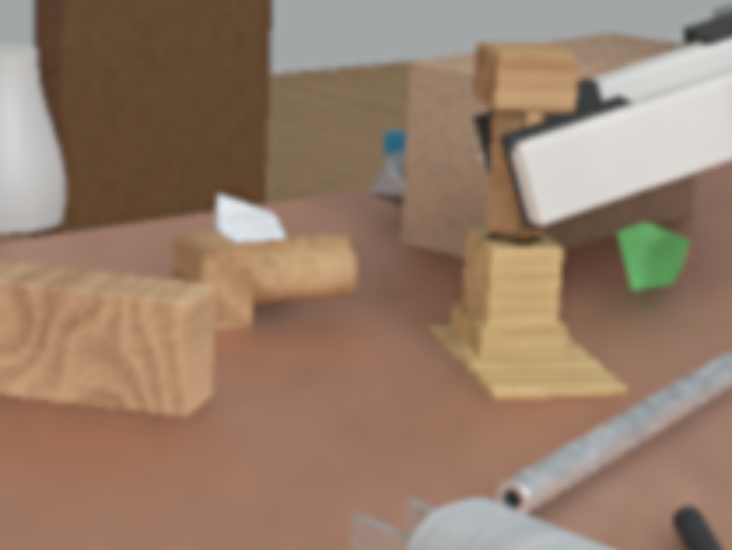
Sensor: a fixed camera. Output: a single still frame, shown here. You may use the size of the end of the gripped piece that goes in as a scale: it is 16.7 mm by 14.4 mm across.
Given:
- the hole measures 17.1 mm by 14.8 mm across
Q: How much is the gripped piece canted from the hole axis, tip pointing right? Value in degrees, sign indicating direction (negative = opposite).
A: 0
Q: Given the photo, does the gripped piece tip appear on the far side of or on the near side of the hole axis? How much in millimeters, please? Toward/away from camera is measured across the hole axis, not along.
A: Hard to tell from this view: somewhere between 7.0 mm to the near side and 9.0 mm to the far side. I'd look again from closer, or from another side.
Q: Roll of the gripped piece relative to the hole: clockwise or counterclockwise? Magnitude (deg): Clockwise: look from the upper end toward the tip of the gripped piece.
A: 0°
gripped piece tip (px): (514, 230)
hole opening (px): (514, 237)
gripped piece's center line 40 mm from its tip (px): (525, 71)
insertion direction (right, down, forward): [-0.06, 0.97, 0.24]
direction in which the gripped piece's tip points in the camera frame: [-0.06, 0.97, 0.24]
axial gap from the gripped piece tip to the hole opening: 1.9 mm
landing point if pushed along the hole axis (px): (514, 237)
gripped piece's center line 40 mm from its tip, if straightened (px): (524, 71)
